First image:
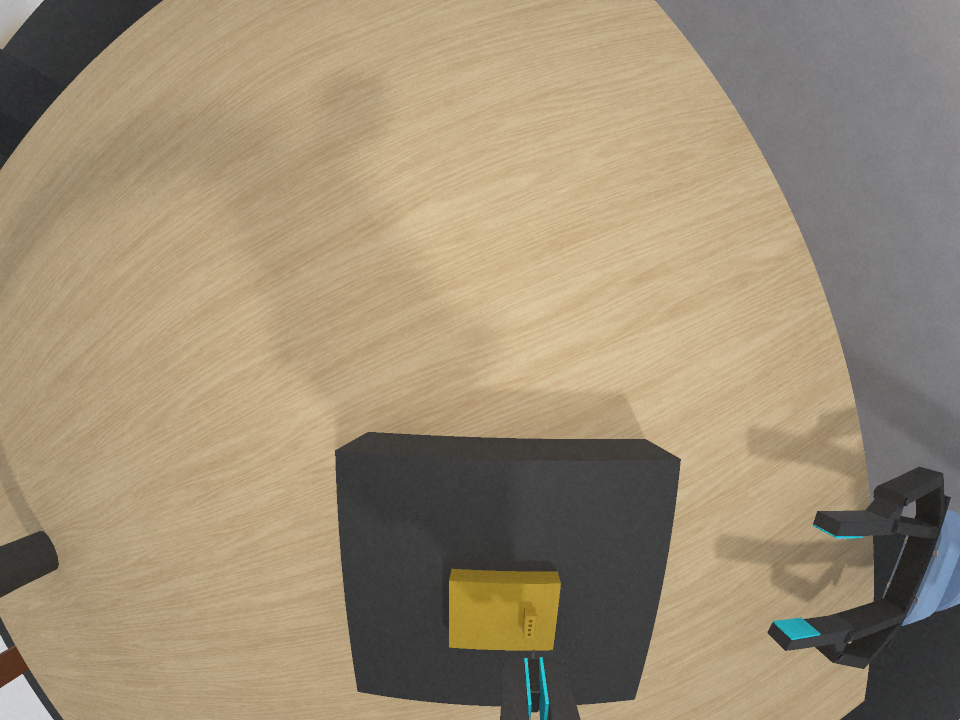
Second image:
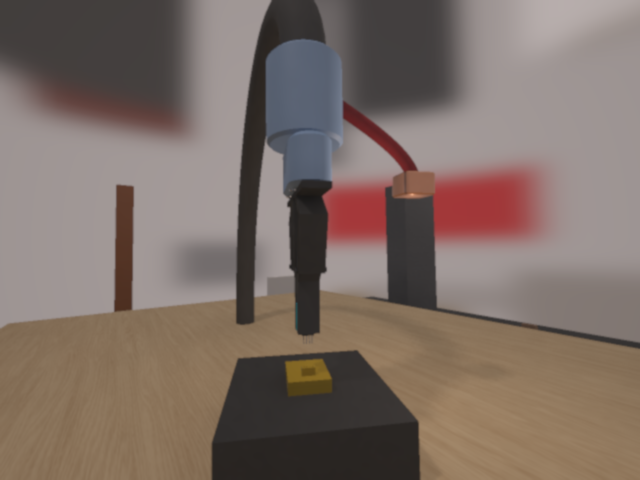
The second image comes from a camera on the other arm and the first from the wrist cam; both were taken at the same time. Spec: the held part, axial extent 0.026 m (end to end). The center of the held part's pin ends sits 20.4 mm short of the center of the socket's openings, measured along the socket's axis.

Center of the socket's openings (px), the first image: (529, 628)
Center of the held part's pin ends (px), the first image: (533, 657)
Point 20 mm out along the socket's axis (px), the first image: (532, 656)
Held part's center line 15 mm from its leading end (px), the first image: (533, 681)
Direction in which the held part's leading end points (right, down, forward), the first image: [0.09, 0.00, 1.00]
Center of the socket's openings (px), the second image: (308, 366)
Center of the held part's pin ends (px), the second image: (307, 343)
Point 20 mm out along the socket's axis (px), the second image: (308, 344)
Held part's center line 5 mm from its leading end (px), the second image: (307, 338)
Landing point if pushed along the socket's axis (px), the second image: (308, 366)
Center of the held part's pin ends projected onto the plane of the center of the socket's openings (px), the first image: (530, 628)
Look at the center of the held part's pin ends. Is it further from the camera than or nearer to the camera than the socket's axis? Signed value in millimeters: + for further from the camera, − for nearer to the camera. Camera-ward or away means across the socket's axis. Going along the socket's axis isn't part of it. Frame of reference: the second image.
-0.2
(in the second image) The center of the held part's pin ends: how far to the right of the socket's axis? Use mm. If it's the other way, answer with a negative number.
-0.1
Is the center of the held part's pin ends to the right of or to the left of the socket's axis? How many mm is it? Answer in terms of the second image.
Left, 0.1 mm
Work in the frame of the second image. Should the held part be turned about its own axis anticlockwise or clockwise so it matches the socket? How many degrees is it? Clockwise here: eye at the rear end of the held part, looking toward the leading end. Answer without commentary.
Clockwise, 3°
